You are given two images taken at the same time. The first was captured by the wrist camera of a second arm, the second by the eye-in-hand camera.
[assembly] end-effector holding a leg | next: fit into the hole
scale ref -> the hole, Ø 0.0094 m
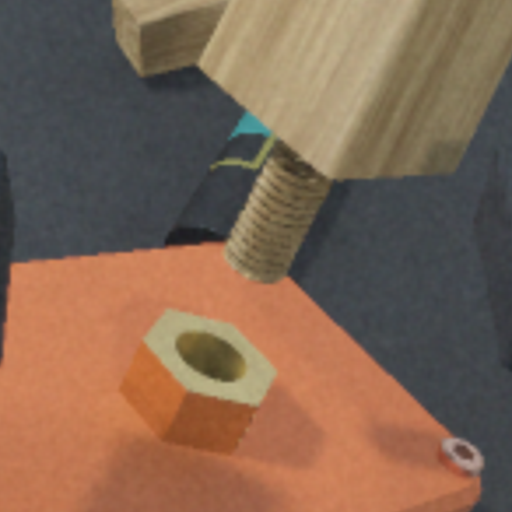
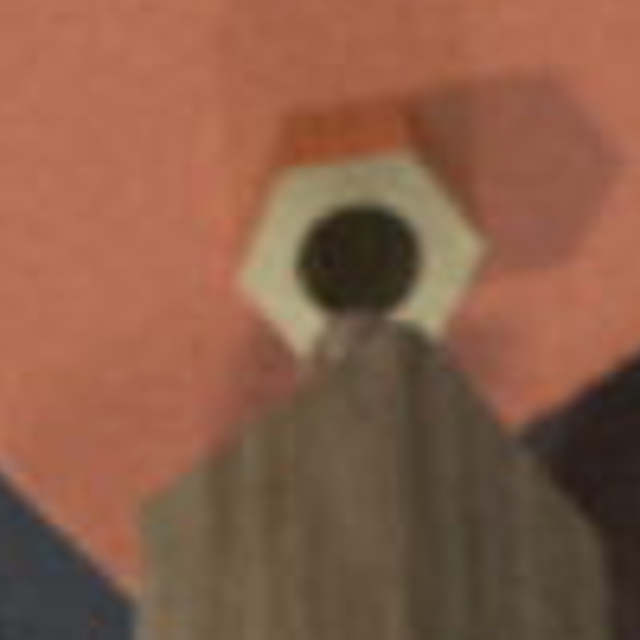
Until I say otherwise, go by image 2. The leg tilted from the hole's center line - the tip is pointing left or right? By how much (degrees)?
0 degrees
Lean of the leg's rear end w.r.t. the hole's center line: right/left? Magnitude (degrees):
0 degrees
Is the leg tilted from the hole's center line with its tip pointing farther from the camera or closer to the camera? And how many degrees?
0 degrees
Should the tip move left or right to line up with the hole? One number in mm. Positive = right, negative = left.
0.3
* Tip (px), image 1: (252, 264)
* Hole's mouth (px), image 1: (211, 355)
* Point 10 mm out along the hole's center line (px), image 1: (244, 291)
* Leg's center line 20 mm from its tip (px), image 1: (325, 120)
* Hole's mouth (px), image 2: (359, 263)
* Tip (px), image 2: (360, 359)
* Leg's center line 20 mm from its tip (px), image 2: (369, 531)
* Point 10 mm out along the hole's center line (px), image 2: (363, 339)
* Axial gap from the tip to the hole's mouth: 13.4 mm
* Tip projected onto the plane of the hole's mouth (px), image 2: (354, 256)
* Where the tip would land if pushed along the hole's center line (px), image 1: (208, 352)
